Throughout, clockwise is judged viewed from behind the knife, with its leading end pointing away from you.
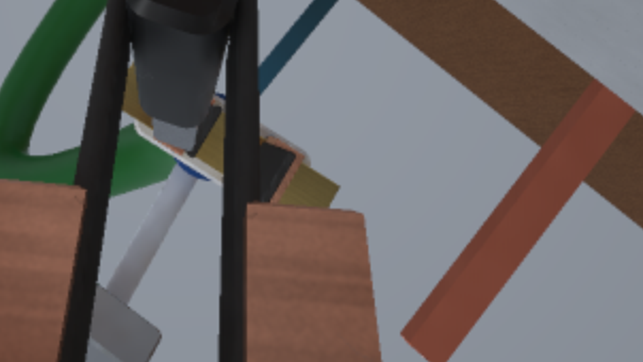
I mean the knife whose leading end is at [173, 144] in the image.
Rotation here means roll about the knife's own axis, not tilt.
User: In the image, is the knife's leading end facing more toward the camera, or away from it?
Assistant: away
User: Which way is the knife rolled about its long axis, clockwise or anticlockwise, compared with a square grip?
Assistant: clockwise
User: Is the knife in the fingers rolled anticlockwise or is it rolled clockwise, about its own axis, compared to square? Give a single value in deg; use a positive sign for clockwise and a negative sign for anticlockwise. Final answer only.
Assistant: 14
